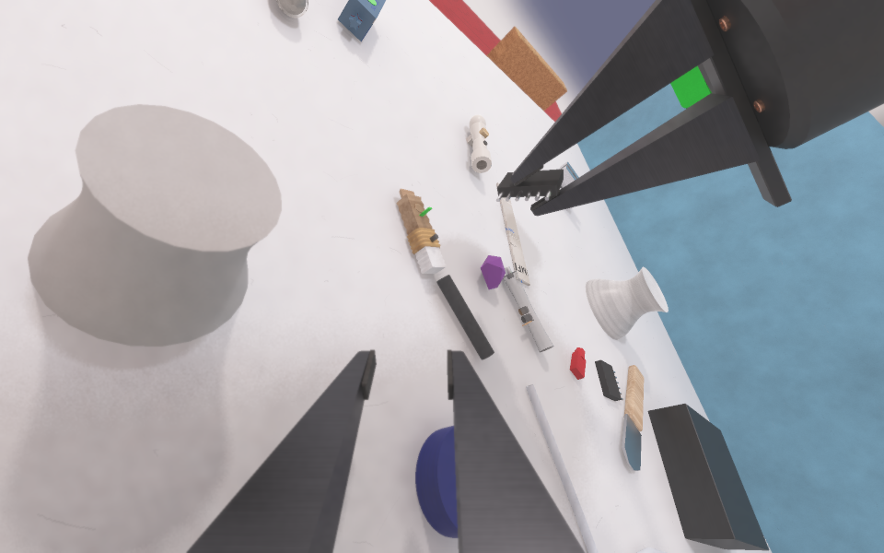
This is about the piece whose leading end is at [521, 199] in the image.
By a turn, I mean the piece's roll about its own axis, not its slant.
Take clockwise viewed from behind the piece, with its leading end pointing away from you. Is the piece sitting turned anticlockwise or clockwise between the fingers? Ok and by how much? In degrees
anticlockwise, 28 degrees
